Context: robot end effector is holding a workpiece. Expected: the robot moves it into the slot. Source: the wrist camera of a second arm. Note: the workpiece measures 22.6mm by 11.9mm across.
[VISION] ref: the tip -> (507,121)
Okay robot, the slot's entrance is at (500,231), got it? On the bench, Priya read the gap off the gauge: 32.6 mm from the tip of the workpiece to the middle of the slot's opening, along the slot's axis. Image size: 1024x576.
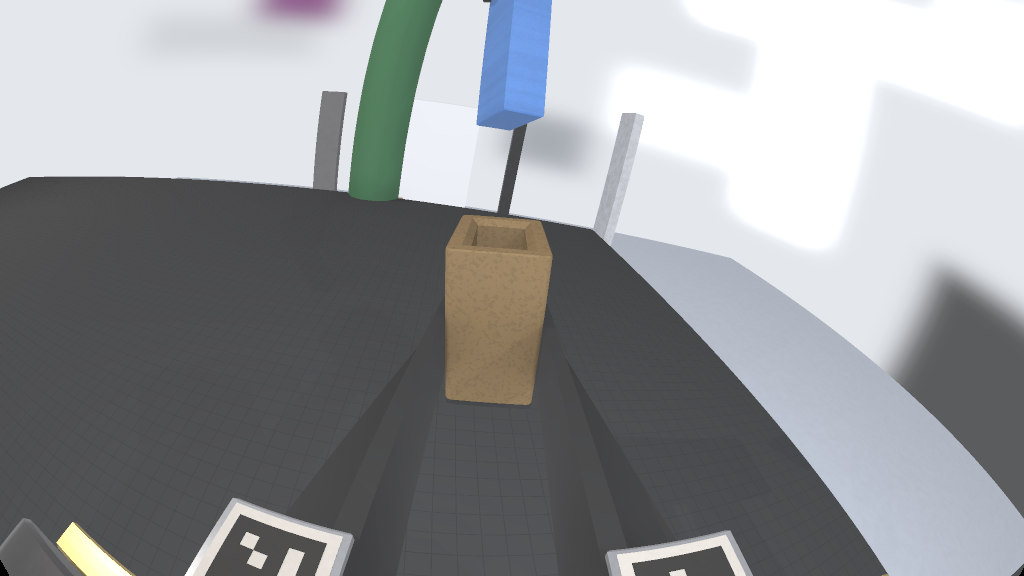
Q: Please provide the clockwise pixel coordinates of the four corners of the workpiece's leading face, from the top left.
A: (477,125), (504,109), (541,117), (510,130)
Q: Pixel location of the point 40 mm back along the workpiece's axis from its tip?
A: (518,7)
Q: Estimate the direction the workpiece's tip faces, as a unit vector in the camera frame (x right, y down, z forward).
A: [-0.08, 0.98, 0.17]
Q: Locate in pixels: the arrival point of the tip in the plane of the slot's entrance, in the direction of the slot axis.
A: (498,226)
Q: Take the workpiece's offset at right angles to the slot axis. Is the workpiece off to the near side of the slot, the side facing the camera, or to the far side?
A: far
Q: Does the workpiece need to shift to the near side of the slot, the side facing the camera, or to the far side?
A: near
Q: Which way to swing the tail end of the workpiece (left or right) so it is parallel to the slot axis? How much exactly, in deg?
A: 0 degrees
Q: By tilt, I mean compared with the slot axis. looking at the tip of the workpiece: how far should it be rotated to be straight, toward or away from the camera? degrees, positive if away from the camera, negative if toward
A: +13°
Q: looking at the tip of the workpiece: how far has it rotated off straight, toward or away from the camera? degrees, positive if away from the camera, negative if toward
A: -13°
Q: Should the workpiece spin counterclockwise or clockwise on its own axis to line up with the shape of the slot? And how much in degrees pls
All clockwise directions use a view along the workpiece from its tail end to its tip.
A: clockwise, 22 degrees
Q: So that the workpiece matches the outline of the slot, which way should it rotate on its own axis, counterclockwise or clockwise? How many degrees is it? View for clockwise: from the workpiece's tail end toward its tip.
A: clockwise, 22 degrees
